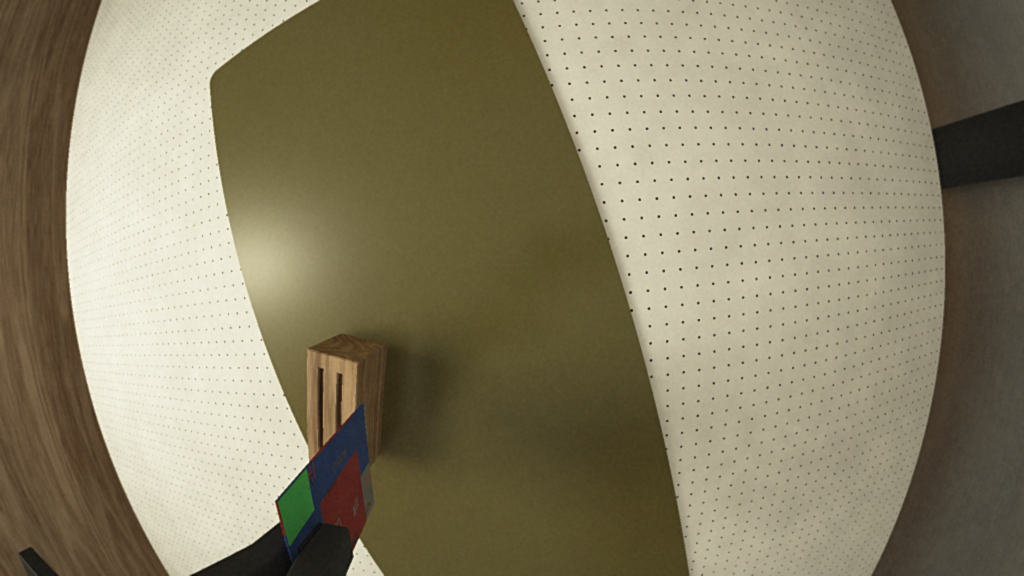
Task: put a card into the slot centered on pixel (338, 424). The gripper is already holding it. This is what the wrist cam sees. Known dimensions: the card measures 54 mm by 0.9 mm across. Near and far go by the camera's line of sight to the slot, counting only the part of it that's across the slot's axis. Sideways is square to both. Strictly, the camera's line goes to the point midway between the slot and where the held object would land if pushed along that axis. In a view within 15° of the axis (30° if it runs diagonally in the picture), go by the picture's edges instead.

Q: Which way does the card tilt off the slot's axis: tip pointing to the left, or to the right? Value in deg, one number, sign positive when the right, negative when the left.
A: -3.6
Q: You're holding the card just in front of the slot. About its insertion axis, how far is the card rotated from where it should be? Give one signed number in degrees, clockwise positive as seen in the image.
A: -8.5°
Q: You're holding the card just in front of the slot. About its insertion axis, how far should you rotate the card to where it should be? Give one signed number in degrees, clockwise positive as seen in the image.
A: +8.5°
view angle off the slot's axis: 39.5°
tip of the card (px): [367, 455]
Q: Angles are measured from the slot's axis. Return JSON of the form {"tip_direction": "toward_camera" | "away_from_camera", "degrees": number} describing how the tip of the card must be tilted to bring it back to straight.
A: {"tip_direction": "toward_camera", "degrees": 9.1}
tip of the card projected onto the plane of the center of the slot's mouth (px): [377, 443]
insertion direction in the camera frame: [0.08, -0.11, 0.99]
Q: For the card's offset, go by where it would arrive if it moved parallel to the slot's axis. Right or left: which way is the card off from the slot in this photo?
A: It's off to the right.
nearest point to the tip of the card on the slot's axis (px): [327, 434]
